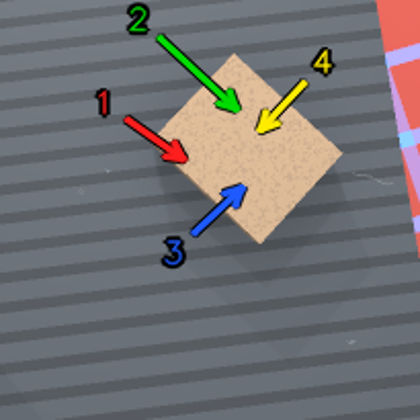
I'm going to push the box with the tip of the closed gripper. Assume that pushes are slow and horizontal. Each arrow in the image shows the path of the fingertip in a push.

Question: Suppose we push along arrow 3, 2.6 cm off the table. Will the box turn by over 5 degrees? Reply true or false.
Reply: true
